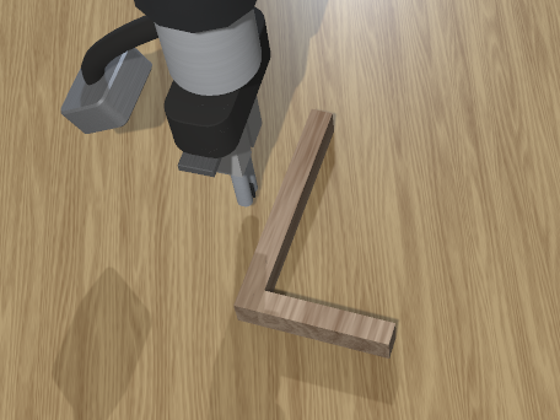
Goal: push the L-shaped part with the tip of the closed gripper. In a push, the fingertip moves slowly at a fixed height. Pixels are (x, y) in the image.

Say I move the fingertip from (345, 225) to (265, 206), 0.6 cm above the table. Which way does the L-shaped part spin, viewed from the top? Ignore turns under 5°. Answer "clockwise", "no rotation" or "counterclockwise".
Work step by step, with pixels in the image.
In the image, it goes mostly left.
The center of mass is at (300, 250).
The push's line passes above the center of mass.
Pushing left, above the center of mass, turns it counterclockwise.
Answer: counterclockwise
